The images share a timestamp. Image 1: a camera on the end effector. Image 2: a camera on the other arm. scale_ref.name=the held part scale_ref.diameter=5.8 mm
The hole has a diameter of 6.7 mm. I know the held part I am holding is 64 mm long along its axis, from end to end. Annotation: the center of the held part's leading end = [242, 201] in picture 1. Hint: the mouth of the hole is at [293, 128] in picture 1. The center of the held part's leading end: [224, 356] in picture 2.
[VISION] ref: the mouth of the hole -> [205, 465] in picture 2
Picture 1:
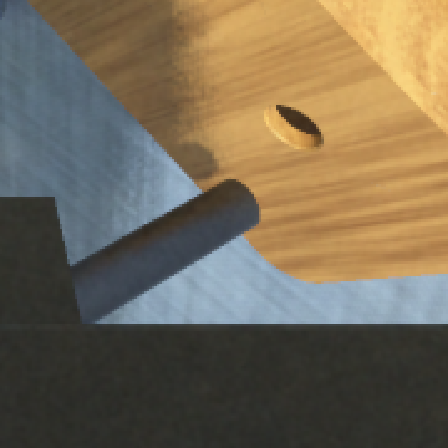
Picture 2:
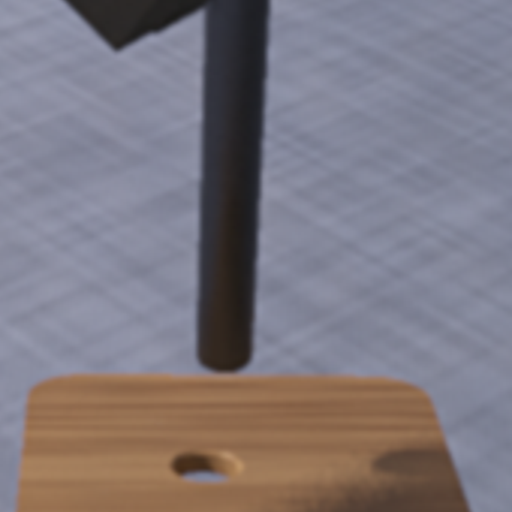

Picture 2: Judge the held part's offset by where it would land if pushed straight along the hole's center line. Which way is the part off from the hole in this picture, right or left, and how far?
Right, 1.5 mm
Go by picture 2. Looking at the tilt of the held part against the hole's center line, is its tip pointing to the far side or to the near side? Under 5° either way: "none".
far side
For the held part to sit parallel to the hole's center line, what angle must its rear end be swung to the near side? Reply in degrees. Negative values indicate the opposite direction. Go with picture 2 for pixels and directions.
-22
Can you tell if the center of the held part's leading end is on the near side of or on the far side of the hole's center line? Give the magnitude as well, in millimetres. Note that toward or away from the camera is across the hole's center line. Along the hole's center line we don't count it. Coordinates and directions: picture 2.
far side, 0.3 mm
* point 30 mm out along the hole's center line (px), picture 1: [169, 325]
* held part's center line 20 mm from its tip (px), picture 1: [115, 274]
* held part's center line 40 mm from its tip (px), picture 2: [236, 25]
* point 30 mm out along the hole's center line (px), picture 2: [214, 180]
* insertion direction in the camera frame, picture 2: [-0.03, 0.96, 0.27]
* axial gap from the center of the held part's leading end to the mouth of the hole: 11.7 mm
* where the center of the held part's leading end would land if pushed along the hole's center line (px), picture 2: [220, 464]
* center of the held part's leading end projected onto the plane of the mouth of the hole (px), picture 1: [286, 131]
